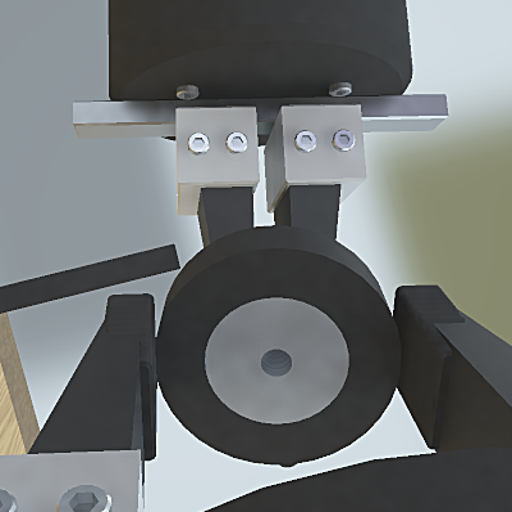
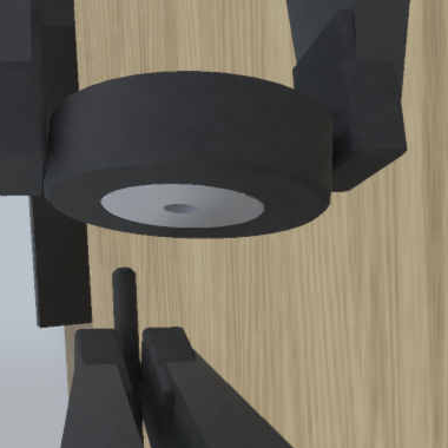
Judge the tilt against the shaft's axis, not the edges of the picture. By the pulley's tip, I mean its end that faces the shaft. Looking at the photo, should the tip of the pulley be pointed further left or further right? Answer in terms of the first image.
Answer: It should be pointed further left.
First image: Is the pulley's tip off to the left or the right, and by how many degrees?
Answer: The right, 6°
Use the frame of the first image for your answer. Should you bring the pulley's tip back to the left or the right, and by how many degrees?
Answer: The left, 6°
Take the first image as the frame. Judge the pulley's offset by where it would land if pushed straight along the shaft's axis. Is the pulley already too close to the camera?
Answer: Yes
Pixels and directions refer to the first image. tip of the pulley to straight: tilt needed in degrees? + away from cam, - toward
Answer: -4°
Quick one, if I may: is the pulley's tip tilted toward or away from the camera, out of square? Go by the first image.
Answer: Away
